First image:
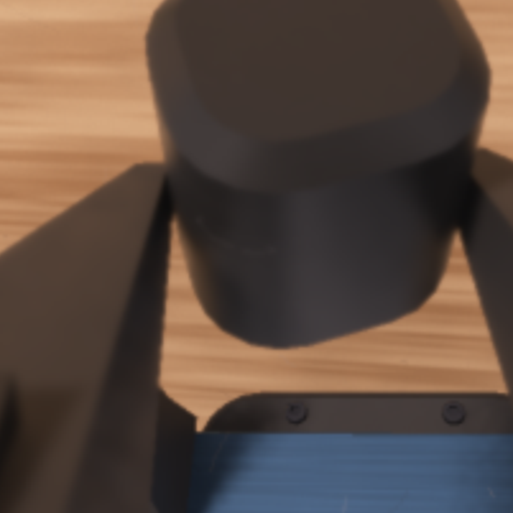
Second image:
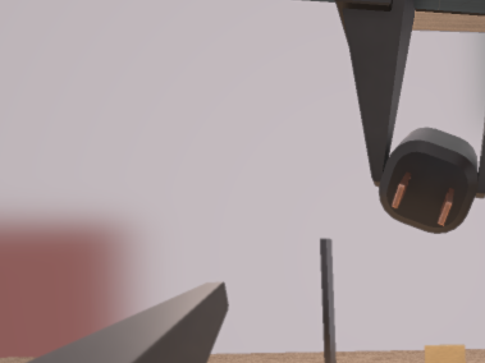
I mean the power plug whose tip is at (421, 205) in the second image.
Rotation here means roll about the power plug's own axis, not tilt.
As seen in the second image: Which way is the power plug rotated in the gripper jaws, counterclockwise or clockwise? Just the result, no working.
Clockwise

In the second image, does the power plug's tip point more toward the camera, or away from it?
Toward

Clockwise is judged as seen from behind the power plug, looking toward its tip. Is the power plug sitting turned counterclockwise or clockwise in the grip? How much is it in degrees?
Counterclockwise, 14 deg
